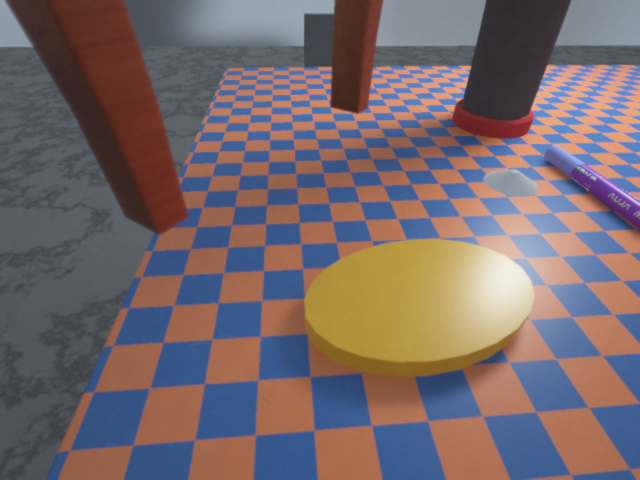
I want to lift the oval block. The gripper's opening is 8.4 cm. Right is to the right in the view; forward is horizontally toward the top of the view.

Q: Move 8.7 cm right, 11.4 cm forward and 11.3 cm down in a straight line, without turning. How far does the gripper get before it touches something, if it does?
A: About 16.8 cm
